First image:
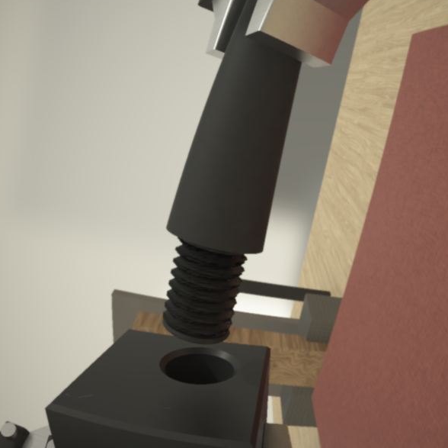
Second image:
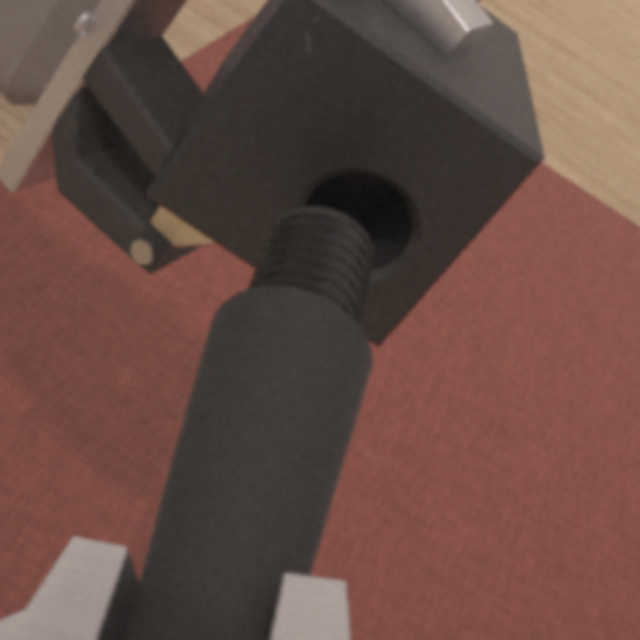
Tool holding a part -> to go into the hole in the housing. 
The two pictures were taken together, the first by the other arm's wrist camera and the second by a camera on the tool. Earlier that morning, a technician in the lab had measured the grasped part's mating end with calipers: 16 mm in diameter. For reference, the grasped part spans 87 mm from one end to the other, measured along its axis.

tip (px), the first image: (195, 329)
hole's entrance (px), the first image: (199, 364)
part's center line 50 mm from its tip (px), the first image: (248, 107)
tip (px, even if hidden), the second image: (321, 248)
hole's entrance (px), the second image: (356, 227)
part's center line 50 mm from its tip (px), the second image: (239, 524)
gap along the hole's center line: 12 mm
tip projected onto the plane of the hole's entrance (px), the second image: (328, 211)
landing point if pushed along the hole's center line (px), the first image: (196, 373)
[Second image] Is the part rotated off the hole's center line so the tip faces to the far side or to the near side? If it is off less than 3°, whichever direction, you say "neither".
near side
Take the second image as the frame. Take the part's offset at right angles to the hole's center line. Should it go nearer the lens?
No
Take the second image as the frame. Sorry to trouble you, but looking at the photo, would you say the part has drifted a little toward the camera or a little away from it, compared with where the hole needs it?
toward
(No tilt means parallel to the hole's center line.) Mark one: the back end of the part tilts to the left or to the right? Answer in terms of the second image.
left
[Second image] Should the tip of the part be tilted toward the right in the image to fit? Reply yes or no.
no
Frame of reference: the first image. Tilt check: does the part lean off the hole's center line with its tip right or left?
left
